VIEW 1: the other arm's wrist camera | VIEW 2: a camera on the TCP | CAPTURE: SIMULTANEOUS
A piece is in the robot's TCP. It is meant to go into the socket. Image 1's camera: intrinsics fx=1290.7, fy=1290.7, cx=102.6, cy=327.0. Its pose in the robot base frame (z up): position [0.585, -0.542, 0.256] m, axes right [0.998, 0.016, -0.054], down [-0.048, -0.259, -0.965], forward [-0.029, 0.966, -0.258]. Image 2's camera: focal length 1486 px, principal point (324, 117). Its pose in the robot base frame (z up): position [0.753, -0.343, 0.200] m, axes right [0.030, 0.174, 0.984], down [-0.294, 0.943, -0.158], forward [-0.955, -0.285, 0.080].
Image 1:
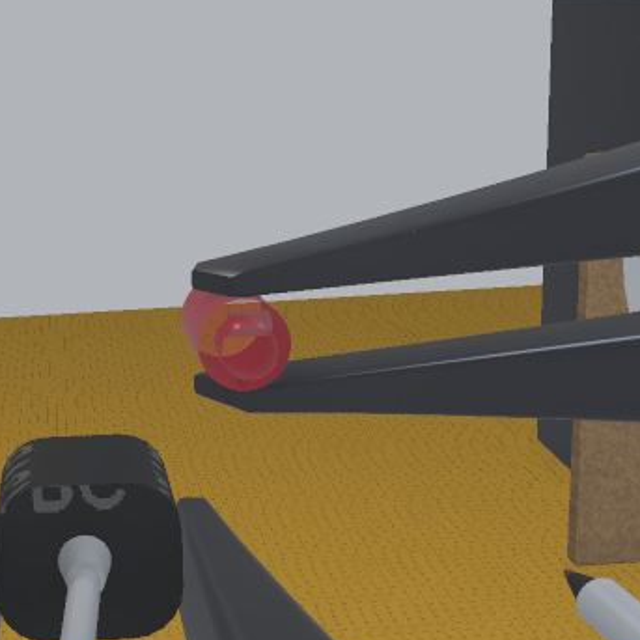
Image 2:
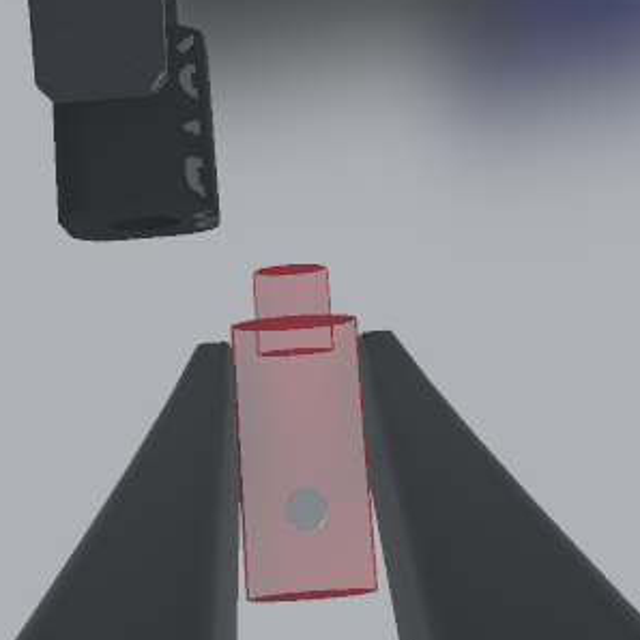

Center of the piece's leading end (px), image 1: (250, 352)
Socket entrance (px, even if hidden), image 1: (81, 502)
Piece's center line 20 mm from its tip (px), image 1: (231, 328)
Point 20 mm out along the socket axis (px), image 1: (79, 459)
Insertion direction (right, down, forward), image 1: [0.03, 0.18, -0.98]
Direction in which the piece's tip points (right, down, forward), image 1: [0.03, 0.16, -0.99]
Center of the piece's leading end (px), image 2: (290, 269)
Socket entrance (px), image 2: (145, 224)
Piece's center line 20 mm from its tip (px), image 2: (303, 466)
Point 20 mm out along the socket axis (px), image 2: (155, 390)
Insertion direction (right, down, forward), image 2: [-0.09, -0.97, 0.24]
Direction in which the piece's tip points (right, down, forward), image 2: [-0.07, -0.97, 0.24]
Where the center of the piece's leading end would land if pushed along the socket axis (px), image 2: (281, 171)
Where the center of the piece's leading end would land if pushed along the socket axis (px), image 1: (262, 368)

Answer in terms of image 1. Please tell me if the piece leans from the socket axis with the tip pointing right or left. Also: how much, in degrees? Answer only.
0.0°

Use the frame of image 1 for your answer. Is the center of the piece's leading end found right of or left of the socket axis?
Right

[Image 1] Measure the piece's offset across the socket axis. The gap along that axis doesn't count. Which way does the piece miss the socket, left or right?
right

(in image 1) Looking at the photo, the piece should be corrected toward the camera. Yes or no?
No

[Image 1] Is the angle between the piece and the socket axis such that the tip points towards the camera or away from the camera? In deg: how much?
1.1° towards

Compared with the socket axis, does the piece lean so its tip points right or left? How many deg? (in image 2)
1.1° right

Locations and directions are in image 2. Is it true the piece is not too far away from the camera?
Yes

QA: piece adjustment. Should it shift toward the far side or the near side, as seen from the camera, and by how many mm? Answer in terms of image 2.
Far side, 24.5 mm
